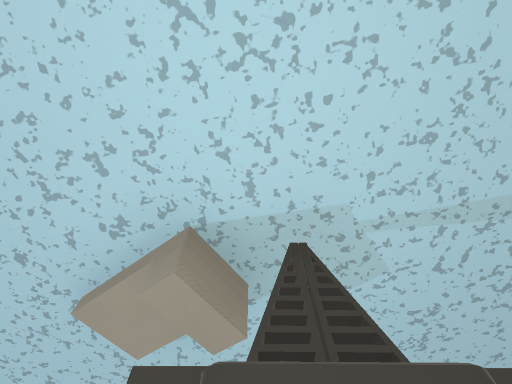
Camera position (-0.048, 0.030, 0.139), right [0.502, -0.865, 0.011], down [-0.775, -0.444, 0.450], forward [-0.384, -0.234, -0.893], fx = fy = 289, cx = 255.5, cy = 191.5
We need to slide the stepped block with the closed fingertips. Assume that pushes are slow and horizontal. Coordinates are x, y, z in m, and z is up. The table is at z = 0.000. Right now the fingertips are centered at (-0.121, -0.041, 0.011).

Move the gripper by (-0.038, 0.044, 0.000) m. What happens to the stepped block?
It slides, and turns counterclockwise by about 15° (seen from above).

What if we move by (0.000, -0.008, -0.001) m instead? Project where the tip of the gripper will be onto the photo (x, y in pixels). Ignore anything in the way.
(308, 251)
